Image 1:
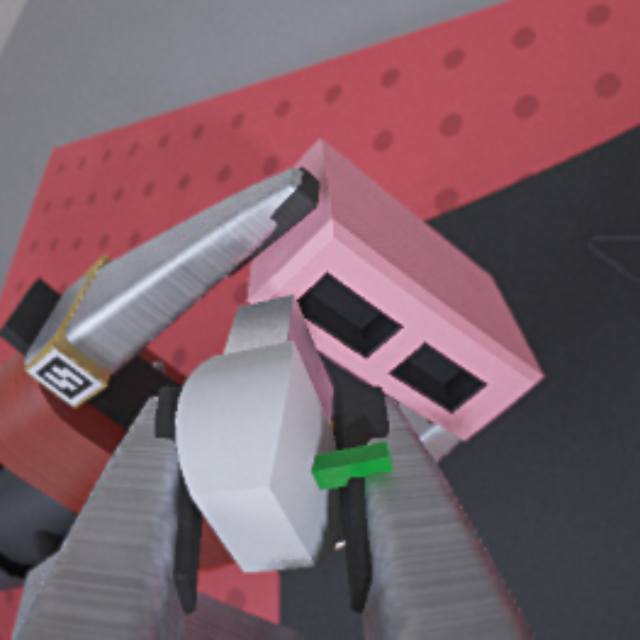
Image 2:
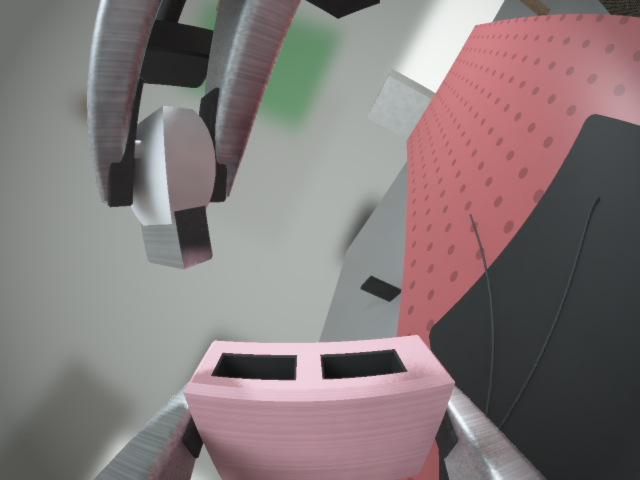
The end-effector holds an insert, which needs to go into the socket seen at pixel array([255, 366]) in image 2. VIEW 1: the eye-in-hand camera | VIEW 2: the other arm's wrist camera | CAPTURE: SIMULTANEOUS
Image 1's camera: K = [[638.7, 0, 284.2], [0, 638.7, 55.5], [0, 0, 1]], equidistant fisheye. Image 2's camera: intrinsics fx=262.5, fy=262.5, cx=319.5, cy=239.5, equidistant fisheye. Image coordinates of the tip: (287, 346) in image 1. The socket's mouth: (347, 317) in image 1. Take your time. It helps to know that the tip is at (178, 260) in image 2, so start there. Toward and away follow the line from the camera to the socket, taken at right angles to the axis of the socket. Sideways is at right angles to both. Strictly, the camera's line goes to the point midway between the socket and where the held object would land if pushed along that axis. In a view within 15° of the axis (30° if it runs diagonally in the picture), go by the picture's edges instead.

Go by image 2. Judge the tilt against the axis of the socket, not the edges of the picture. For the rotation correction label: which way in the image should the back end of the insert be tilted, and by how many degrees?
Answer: Right, 5°
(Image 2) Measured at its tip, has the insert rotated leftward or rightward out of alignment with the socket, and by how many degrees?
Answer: Rightward, 5°
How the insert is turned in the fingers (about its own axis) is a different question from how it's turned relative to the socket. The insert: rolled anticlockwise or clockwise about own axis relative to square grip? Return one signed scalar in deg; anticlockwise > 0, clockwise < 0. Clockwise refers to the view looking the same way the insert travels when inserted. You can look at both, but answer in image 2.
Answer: +19
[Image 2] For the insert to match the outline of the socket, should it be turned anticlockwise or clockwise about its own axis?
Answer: anticlockwise
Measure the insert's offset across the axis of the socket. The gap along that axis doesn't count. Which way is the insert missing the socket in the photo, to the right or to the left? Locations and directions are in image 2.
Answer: It's missing it to the left.
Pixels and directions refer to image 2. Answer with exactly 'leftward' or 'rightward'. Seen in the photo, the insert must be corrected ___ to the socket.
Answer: rightward
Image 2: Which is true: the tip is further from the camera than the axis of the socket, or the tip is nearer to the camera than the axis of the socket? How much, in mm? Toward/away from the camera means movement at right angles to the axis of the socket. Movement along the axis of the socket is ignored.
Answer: 10.2 mm further
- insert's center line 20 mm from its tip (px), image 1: (273, 431)
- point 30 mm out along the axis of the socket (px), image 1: (361, 414)
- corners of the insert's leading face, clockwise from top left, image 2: (149, 262), (173, 254), (211, 259), (184, 269)
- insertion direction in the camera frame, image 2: [0.01, 0.99, 0.16]
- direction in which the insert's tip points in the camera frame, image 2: [0.09, 0.97, 0.21]
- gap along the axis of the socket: 29.1 mm
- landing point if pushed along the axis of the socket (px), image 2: (195, 355)
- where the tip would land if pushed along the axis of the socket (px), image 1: (288, 257)
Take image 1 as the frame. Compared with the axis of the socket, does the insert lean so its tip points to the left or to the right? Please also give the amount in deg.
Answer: 5 degrees right
